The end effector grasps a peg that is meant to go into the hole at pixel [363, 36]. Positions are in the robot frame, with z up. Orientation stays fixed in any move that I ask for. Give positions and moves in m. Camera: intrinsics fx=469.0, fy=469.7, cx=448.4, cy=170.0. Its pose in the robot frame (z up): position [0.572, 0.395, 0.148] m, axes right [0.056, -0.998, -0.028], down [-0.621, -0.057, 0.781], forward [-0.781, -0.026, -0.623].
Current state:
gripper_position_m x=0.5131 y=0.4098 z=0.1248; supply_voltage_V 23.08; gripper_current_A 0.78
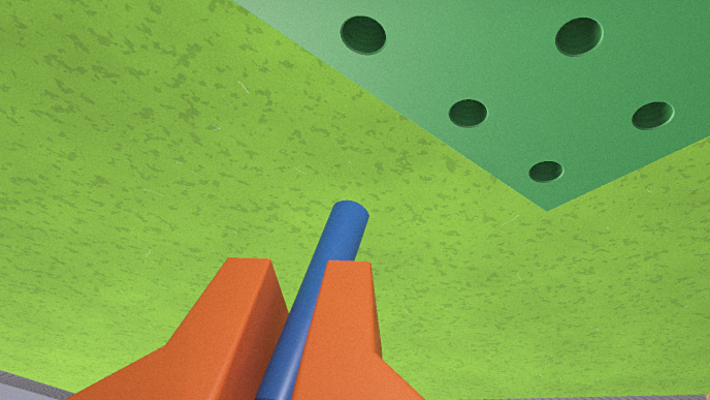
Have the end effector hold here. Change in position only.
x=0.0000 y=0.0000 z=0.0000
